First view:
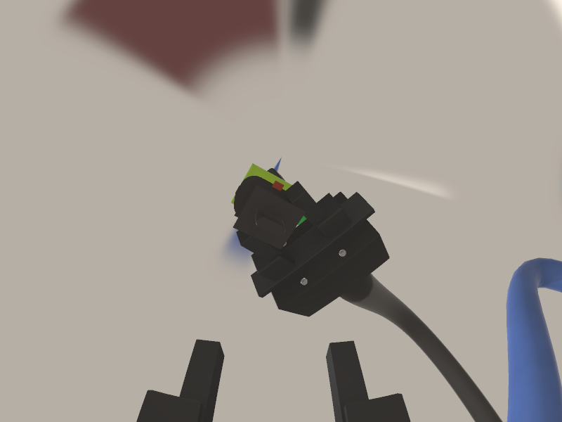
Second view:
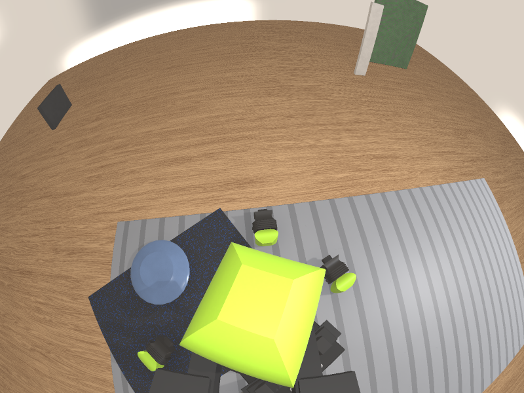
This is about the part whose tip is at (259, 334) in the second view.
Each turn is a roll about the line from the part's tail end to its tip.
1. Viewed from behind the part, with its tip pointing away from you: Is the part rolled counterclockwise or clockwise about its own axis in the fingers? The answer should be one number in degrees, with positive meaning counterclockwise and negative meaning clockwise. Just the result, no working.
-19

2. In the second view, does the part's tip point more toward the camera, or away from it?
away

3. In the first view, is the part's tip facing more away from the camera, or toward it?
toward
